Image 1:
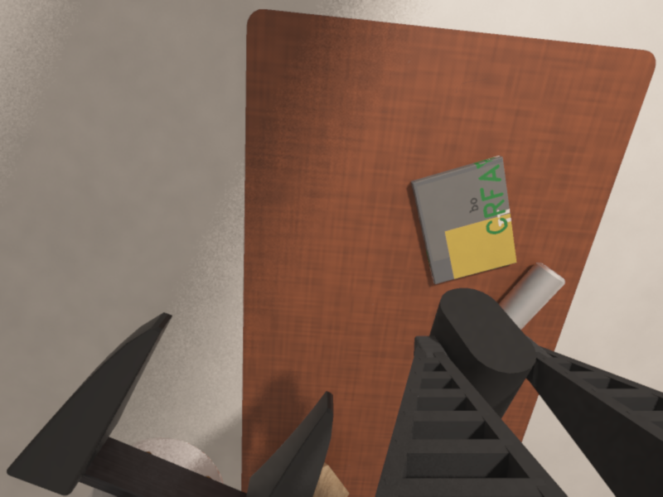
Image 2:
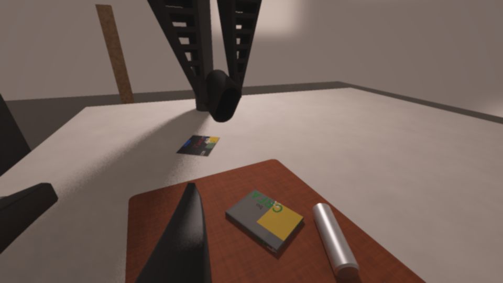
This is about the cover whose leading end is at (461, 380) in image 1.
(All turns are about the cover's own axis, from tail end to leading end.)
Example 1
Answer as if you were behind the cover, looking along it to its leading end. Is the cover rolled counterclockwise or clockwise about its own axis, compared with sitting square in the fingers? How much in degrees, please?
16° counterclockwise
